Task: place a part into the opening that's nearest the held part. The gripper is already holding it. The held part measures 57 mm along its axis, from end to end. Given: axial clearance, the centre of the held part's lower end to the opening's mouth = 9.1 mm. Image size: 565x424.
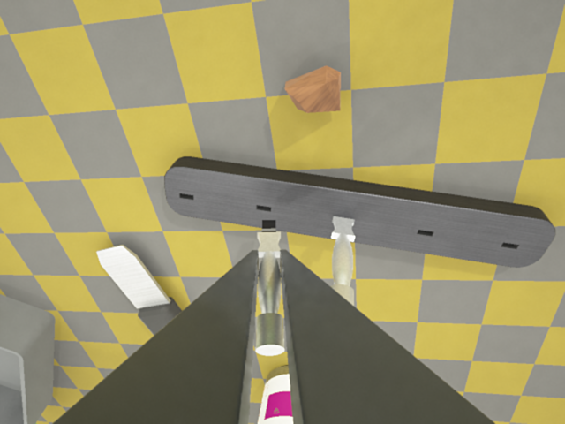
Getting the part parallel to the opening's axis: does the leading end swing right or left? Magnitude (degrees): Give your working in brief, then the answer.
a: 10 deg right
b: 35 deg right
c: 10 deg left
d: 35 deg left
Leading end at (268,221)
50 mm back along its center line: (269,327)
If it were straight, that would be at (238,324)
The difference has a component of 30.4 px right
At about 3.47 px/mm, that's 30.4 / 3.47 = 8.8 mm
Its rear end leans asin(8.8 / 50) = 10° that way, so its leading end points left
Answer: a

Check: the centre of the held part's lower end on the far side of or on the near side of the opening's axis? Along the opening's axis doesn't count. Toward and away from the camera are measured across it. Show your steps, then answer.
Leading end at (268,221), opening at (263,208)
Gap along the axis ≈ 9.1 mm
Pushed straight in, it lands at (272,208)
Its miss has a component of 2.8 px to the near side
Scale that way ≈ 1.94 px/mm
Offset = 2.8 / 1.94 = 1.4 mm
Answer: near side

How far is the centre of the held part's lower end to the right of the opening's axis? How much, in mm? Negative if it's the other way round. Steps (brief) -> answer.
Leading end at (268,221), opening at (263,208)
Gap along the axis ≈ 9.1 mm
Pushed straight in, it lands at (272,208)
Its miss has a component of 8.5 px right
Scale that way ≈ 2.4 px/mm
Offset = 8.5 / 2.4 = 3.5 mm
Answer: 3.5

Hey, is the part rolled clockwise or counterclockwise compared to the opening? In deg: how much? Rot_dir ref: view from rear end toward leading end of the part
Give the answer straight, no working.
counterclockwise, 4 deg
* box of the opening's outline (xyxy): [256, 205, 271, 211]
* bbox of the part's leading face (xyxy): [262, 219, 275, 222]
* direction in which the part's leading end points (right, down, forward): [-0.04, -0.58, 0.81]
